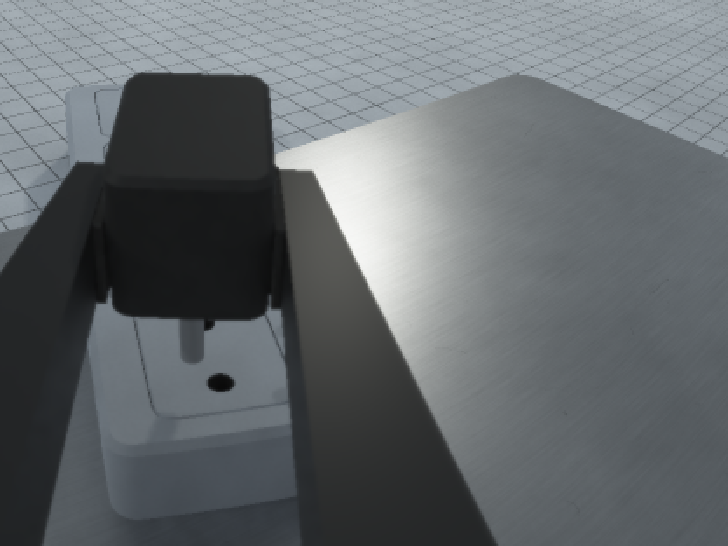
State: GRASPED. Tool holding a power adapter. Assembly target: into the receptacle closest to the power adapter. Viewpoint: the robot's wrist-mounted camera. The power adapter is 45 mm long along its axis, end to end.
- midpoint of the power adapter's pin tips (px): (193, 322)
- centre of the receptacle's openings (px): (210, 352)
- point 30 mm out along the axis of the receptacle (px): (212, 236)
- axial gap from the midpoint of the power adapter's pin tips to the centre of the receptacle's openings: 14.1 mm
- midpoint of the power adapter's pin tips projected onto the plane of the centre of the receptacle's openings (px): (194, 373)
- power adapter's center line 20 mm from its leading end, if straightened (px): (193, 238)

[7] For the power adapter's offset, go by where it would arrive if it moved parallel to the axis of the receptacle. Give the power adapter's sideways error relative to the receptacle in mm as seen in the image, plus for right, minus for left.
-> -3.4 mm

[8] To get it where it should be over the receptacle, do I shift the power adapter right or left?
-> right

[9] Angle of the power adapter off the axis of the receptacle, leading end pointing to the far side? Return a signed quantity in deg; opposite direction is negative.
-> 3

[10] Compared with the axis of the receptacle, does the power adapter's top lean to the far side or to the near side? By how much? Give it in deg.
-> near side, 3°

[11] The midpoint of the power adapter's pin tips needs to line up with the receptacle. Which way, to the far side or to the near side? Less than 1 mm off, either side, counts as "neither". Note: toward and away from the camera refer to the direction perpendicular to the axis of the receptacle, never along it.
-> far side

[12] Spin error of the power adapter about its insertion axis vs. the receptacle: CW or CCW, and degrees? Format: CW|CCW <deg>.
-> CW 13

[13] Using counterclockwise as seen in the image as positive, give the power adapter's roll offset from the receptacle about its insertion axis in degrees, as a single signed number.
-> -13
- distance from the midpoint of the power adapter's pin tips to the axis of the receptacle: 7.5 mm
